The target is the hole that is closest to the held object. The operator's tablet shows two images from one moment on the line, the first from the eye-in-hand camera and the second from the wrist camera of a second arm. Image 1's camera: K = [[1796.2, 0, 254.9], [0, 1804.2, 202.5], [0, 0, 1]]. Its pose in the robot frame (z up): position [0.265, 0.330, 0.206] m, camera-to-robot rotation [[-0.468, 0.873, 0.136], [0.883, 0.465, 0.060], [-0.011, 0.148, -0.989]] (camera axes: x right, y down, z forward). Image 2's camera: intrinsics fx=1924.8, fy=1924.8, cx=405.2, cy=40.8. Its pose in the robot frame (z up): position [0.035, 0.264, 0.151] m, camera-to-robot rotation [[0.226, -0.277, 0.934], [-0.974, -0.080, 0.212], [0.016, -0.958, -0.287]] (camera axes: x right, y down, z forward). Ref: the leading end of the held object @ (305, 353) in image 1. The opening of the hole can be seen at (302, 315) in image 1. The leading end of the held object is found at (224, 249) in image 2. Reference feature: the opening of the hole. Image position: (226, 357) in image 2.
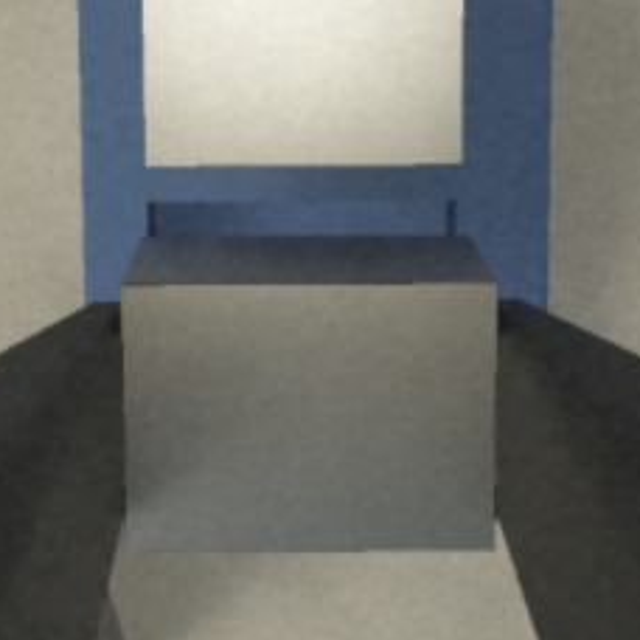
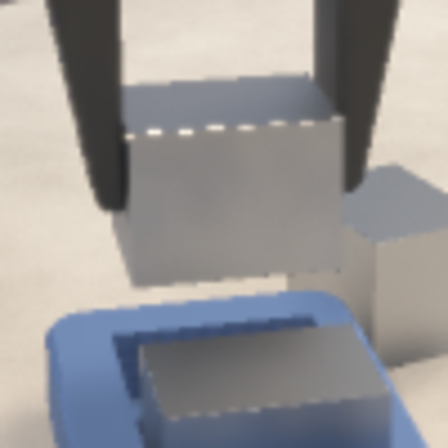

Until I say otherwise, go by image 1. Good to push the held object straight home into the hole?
Yes. It's lined up and straight, so slide it straight in.

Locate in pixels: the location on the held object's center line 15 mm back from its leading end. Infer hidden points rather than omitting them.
(307, 391)

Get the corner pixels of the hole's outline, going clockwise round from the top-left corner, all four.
(147, 202), (456, 200), (454, 426), (151, 428)

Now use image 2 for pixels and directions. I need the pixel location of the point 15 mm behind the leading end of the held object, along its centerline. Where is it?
(223, 159)

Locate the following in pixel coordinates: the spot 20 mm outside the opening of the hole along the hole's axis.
(224, 240)

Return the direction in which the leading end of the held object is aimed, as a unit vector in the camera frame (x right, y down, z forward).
[-0.02, 0.96, 0.29]

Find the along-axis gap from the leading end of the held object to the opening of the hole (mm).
19

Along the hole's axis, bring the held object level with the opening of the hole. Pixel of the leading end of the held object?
(226, 358)

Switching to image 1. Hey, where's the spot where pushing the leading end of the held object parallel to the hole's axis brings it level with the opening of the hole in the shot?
(302, 314)
